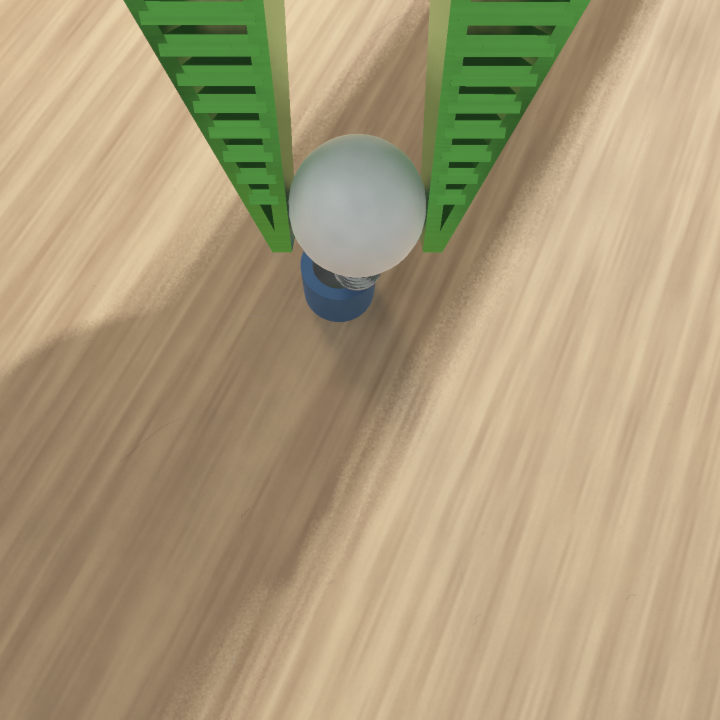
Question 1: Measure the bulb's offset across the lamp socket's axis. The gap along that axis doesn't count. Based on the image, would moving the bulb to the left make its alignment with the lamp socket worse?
No
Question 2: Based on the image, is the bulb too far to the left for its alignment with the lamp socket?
No
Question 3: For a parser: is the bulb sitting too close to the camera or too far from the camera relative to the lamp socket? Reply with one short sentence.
It is too close to the camera.
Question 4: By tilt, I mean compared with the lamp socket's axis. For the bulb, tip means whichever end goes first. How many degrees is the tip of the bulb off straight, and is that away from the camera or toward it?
2°, away from the camera
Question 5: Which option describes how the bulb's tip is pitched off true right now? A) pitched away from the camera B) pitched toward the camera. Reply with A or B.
A
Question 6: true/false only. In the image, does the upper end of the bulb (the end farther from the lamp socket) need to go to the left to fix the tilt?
false
